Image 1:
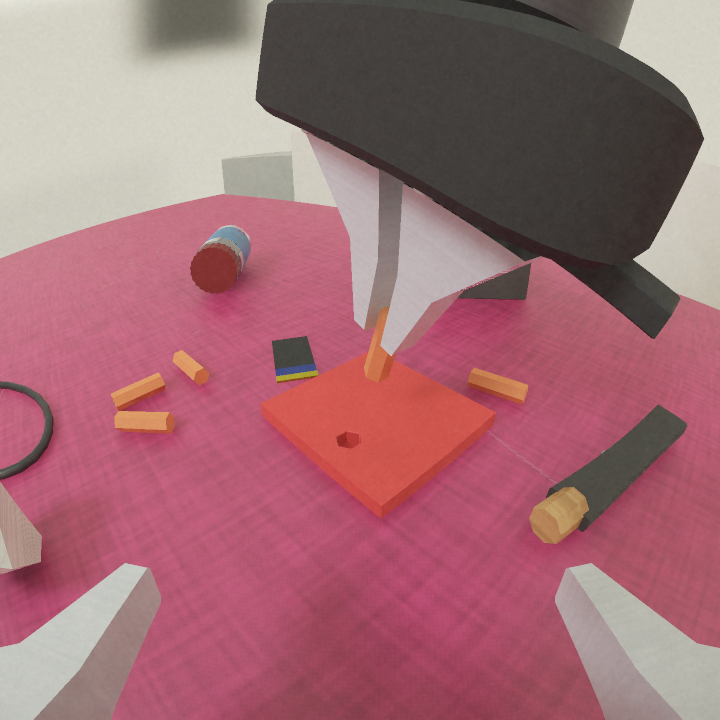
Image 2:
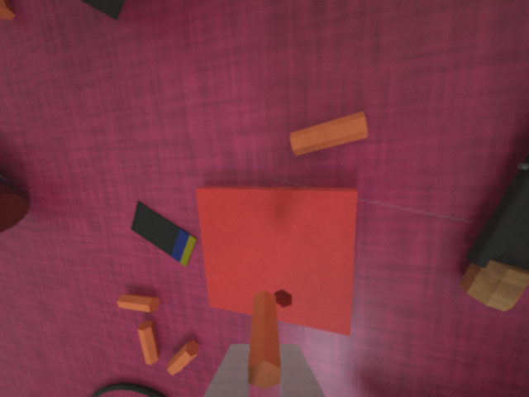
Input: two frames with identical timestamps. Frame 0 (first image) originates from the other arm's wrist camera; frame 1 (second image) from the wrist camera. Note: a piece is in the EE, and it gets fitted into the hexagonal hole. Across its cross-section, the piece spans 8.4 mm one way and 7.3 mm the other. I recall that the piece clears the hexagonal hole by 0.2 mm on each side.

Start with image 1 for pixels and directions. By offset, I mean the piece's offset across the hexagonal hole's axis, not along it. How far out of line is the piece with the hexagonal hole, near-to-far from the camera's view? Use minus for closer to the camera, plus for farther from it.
+9.7 mm

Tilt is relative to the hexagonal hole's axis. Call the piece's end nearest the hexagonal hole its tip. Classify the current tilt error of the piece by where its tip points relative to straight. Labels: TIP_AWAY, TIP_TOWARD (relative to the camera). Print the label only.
TIP_AWAY

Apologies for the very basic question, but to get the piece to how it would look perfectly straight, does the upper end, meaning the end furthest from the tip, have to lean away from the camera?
Yes

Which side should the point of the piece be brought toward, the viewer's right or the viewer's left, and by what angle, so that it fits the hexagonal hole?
The viewer's right, 12°

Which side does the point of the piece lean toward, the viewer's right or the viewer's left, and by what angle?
The viewer's left, 12°

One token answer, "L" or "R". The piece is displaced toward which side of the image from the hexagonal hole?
R
